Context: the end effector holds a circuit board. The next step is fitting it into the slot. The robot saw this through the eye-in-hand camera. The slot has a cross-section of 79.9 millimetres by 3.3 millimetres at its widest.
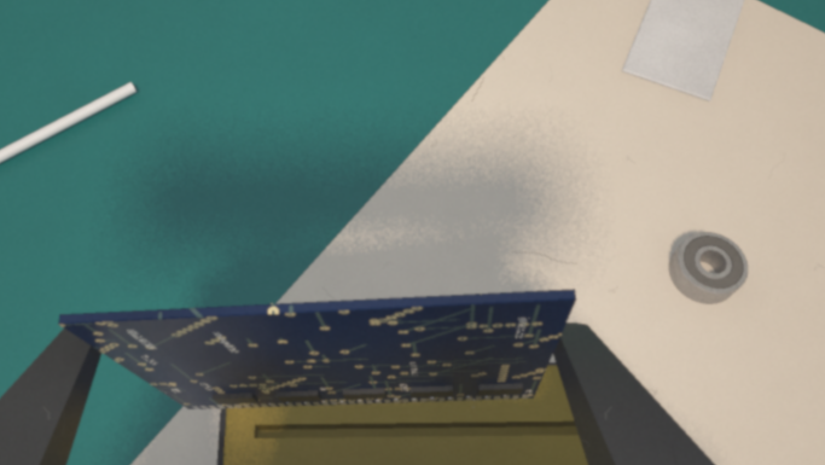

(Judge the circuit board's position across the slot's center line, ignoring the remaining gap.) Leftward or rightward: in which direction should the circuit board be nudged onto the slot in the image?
Rightward
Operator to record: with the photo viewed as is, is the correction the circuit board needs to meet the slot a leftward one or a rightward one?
Rightward
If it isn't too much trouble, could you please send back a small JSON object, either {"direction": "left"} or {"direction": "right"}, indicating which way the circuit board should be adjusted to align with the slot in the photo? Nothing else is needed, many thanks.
{"direction": "right"}
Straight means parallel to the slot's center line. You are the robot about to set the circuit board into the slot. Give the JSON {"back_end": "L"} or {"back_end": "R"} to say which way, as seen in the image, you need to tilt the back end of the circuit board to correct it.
{"back_end": "R"}
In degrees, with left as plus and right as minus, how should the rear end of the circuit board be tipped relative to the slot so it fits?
-5.4°
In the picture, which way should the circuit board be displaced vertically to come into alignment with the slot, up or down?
Down
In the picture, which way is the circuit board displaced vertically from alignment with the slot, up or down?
Up
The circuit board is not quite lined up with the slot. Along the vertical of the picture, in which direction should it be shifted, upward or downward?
Downward
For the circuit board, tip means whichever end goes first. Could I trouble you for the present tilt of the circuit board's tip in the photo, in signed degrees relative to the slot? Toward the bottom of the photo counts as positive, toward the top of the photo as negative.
-2.4°
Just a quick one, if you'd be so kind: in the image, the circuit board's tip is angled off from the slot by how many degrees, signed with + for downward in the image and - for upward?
-2.4°
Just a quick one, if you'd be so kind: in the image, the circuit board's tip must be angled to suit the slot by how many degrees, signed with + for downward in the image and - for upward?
+2.4°
